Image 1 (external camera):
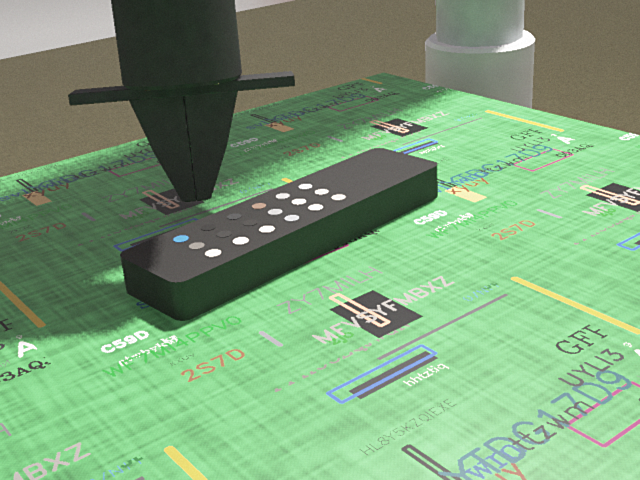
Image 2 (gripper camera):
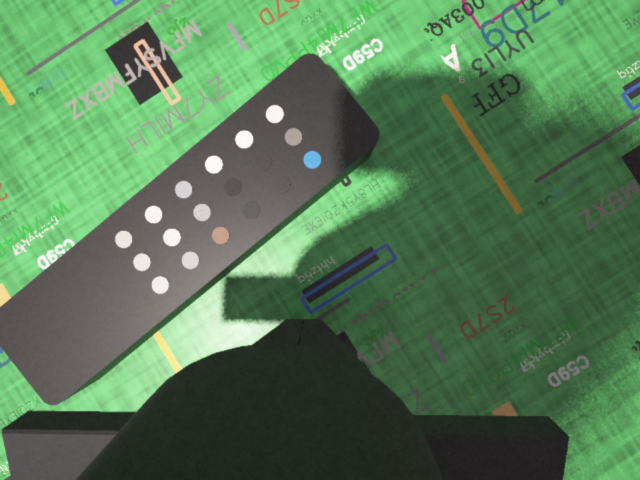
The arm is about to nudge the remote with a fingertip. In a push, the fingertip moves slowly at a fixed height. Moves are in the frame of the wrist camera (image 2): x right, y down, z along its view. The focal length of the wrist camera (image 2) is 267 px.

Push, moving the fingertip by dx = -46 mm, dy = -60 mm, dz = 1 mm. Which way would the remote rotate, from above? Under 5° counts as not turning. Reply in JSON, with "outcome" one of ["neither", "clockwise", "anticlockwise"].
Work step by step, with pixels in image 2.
The push goes from (304, 330) to (200, 195).
In image 2, it goes mostly up.
The center of mass is at (191, 231).
The push's line passes right of the center of mass.
Pushing up, right of the center of mass, turns it counterclockwise.
Answer: {"outcome": "anticlockwise"}

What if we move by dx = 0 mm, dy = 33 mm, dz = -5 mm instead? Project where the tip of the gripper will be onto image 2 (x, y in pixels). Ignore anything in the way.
(303, 413)

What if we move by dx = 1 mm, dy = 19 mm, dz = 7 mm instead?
(307, 365)

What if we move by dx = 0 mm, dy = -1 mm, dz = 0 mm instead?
(304, 328)

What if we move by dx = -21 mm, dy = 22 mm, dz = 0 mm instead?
(257, 380)

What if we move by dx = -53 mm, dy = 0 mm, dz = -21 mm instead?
(155, 349)

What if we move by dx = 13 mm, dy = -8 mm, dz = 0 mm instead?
(334, 312)
